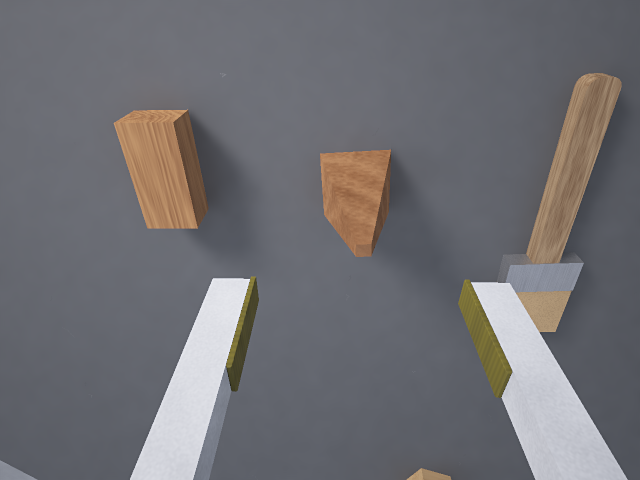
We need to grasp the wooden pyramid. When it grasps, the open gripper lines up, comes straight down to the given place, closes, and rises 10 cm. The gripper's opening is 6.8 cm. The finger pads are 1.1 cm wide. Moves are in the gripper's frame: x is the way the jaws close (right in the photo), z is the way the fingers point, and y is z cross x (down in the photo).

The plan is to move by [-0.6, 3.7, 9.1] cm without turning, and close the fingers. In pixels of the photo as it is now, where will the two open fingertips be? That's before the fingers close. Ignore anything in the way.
[279, 235] and [394, 236]

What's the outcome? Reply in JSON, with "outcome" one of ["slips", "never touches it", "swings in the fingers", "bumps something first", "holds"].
{"outcome": "holds"}
